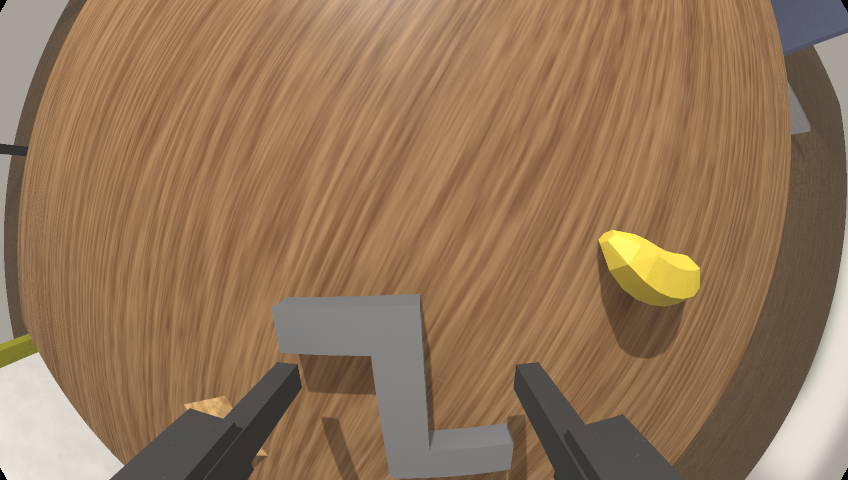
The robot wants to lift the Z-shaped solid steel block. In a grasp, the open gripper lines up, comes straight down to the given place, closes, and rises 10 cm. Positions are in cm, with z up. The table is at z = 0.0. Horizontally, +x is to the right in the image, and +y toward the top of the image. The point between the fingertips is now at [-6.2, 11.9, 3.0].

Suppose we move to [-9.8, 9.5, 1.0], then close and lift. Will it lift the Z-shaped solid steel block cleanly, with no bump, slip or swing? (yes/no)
yes

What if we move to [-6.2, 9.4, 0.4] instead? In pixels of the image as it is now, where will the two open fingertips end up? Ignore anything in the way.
[321, 389] and [497, 389]

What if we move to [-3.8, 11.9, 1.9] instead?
[352, 369] and [551, 361]

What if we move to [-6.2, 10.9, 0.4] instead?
[318, 368] and [500, 368]

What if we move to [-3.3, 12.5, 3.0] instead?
[357, 369] and [572, 358]
